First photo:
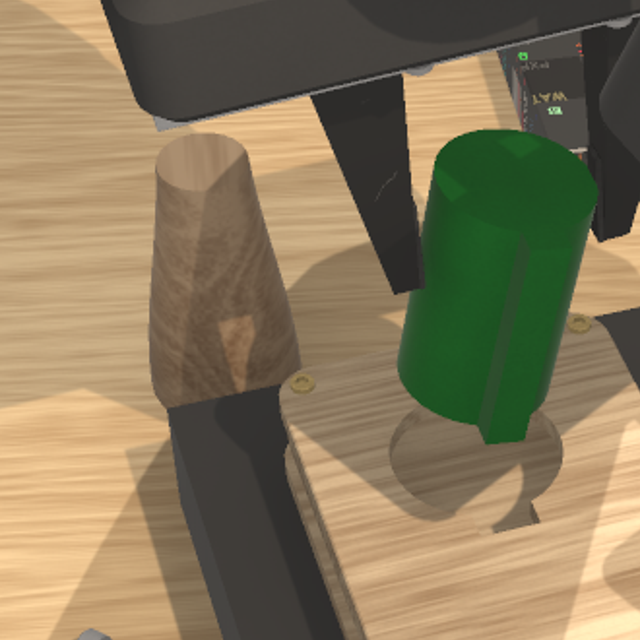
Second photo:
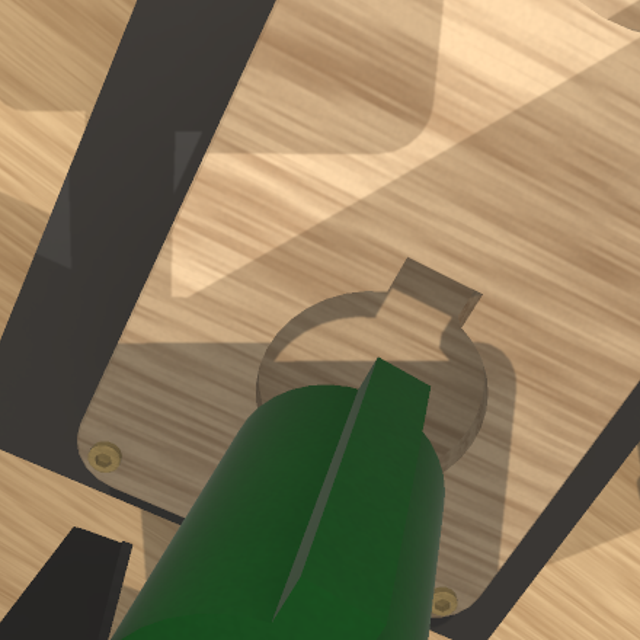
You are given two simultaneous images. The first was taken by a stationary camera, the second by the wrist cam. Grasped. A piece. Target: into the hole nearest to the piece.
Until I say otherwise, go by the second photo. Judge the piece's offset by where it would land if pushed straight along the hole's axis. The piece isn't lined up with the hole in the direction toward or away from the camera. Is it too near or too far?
Too far
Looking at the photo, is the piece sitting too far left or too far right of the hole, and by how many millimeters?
Too far left, 5.0 mm
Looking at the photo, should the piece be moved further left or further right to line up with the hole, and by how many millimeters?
Further right, 5.0 mm
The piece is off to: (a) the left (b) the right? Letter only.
a
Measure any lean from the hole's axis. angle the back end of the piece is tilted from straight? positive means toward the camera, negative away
+5°
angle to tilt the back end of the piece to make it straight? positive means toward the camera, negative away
-5°
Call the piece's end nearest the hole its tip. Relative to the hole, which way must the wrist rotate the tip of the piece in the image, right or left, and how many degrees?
Left, 8 degrees
